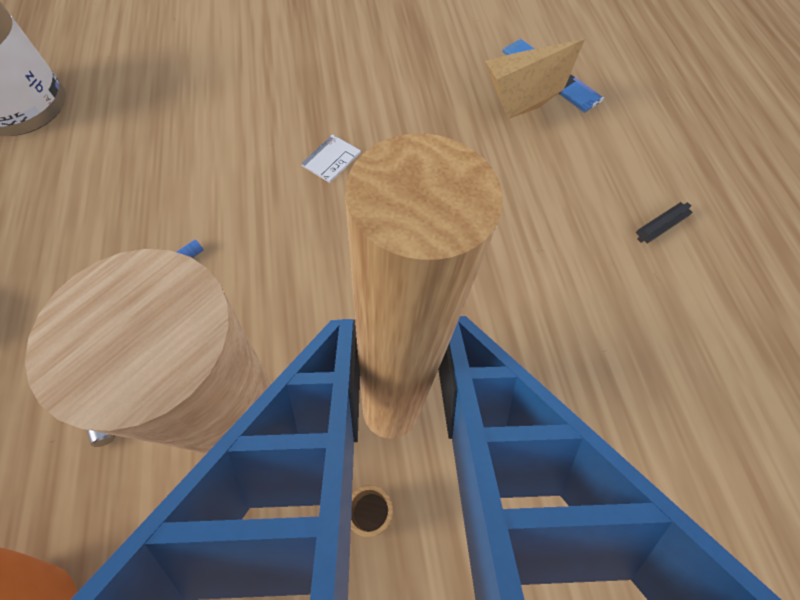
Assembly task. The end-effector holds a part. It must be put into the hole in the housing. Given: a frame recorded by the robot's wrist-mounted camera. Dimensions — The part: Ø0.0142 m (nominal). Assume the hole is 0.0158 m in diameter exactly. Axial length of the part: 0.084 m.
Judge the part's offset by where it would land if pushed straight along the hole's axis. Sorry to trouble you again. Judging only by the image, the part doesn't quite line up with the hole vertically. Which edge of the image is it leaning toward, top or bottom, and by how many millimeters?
Top, 20.1 mm

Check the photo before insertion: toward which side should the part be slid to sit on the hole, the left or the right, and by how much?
The left, 9.1 mm

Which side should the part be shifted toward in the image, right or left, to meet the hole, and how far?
Left, 9.1 mm

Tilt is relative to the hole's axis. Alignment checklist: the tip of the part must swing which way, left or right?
right

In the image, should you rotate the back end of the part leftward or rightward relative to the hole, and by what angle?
Leftward, 2°

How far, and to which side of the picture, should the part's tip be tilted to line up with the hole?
2° to the right
